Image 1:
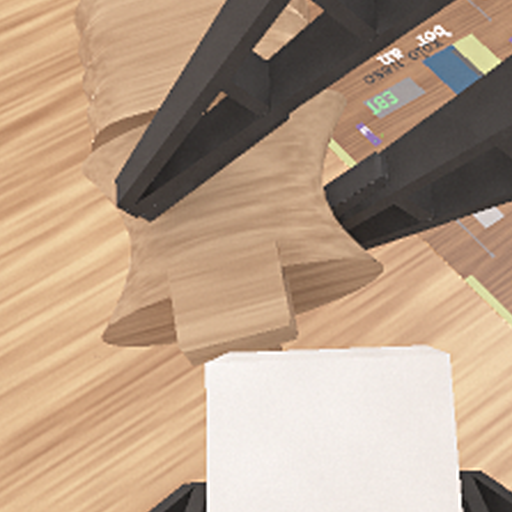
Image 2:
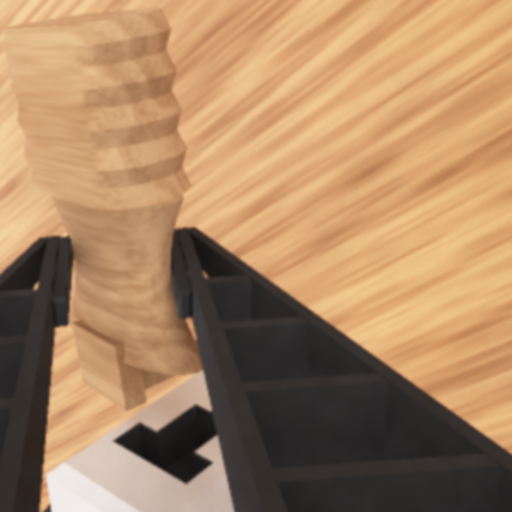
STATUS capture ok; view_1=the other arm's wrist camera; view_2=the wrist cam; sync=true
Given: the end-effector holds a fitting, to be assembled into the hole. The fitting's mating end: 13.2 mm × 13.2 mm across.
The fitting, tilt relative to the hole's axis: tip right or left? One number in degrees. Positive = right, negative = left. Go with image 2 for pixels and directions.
+4.0

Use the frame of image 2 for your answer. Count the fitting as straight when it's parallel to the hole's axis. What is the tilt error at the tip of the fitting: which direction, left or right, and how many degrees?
Right, 4.0°
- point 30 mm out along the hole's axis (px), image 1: (317, 190)

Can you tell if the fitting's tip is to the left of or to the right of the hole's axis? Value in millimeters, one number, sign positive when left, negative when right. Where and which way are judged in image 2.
+6

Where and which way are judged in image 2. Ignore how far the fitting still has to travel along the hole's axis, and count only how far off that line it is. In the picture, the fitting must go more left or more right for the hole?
More right

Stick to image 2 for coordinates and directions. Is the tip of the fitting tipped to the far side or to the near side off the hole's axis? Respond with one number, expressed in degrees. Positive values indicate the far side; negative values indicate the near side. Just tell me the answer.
-6.8

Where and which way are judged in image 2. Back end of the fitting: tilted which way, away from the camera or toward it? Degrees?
Away from the camera, 6.8°
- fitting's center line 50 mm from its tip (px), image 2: (86, 67)
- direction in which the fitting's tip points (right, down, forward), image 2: [0.15, 0.94, 0.32]
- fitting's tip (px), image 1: (251, 362)
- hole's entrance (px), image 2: (182, 436)
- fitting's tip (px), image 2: (138, 382)
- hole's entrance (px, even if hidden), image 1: (326, 411)

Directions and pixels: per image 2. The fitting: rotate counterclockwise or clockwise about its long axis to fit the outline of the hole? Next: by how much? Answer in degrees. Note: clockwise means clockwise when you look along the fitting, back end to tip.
counterclockwise, 11.3 degrees

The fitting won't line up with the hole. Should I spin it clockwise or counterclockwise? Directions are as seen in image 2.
Spin it 11.3° counterclockwise.

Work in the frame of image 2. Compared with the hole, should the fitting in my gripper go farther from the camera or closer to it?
It should go closer to the camera.

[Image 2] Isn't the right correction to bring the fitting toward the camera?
Yes
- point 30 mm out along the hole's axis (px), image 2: (171, 265)
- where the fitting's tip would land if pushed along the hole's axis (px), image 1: (252, 413)
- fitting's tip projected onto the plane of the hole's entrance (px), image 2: (141, 416)
